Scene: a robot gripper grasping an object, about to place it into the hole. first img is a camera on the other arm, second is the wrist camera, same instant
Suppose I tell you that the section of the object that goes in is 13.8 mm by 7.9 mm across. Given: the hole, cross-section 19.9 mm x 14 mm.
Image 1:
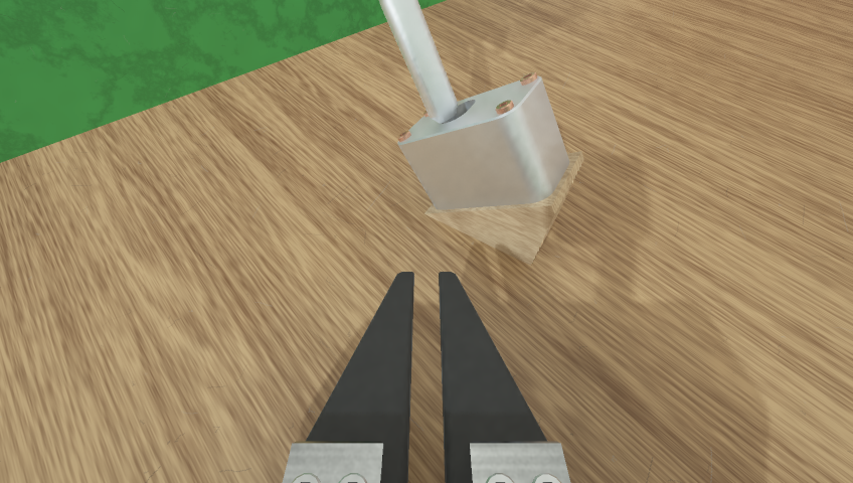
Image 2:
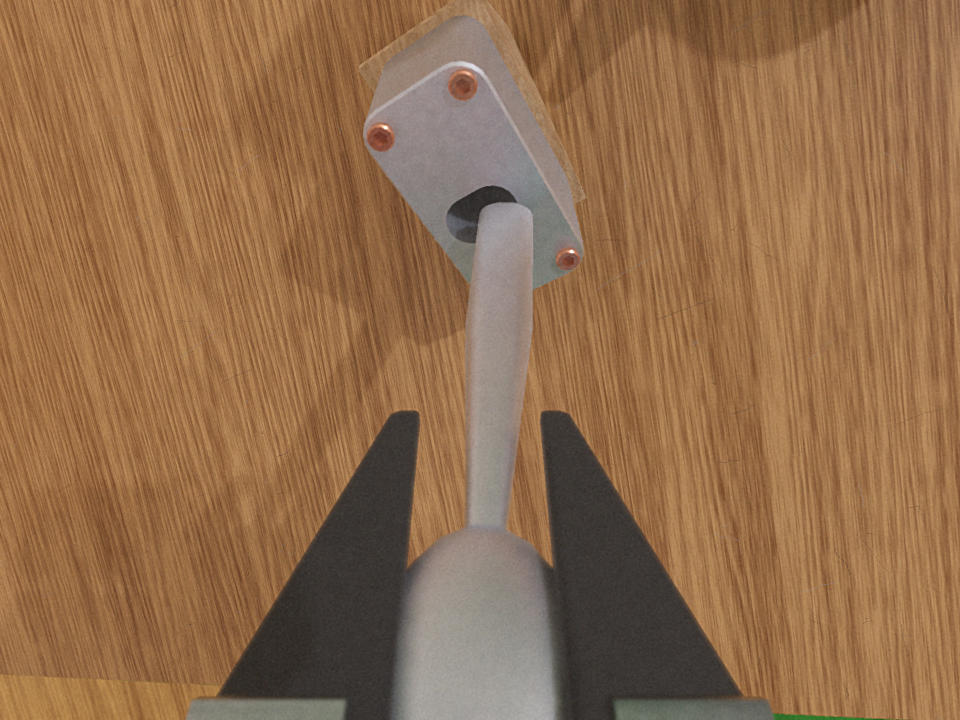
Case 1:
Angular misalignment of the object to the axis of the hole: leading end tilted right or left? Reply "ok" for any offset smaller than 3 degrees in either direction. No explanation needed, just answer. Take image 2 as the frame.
Right
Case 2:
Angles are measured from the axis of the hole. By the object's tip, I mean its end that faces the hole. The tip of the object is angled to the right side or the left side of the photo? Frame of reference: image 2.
It is angled to the right side.
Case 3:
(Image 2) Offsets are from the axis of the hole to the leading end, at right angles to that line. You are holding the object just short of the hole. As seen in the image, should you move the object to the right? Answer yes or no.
No
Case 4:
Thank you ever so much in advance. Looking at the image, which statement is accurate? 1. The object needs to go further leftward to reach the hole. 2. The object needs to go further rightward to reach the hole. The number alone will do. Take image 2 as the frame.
1
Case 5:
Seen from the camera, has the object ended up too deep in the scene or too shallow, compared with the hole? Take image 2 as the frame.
Too shallow
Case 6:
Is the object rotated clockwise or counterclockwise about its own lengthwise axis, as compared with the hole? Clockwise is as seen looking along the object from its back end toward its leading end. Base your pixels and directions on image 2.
Clockwise
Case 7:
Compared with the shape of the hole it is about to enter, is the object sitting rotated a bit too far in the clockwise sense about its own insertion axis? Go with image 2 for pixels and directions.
Yes
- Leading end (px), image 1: [447, 118]
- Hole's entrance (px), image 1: [457, 111]
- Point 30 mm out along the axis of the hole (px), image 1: [425, 43]
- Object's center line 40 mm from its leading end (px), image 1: [407, 21]
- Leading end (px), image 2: [506, 210]
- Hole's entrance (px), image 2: [481, 215]
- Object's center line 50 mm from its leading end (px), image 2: [498, 333]
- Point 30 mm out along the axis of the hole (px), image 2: [482, 282]
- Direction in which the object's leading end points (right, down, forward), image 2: [0.06, -0.68, 0.73]
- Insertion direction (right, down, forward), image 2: [0.00, -0.68, 0.74]
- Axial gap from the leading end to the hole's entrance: 0.4 mm
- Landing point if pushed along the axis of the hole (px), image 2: [506, 209]
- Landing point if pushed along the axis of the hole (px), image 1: [447, 119]
